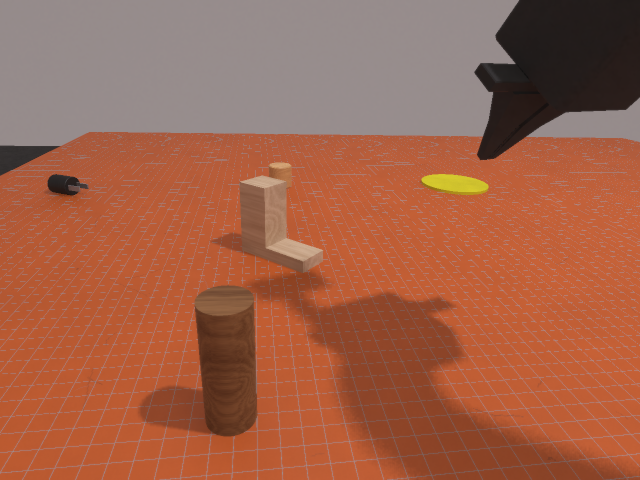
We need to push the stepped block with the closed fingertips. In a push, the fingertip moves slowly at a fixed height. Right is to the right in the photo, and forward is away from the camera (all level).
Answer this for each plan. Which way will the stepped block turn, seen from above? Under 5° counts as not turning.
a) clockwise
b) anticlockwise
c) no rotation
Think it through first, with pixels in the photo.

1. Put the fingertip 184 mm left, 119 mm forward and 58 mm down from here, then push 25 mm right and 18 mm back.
Center of mass: [269, 224]
Path: [229, 184] to [254, 190]
Looking along the push, its line passes 11 mm right of the center of mass.
Pushing on the right turns it counterclockwise.
Answer: b
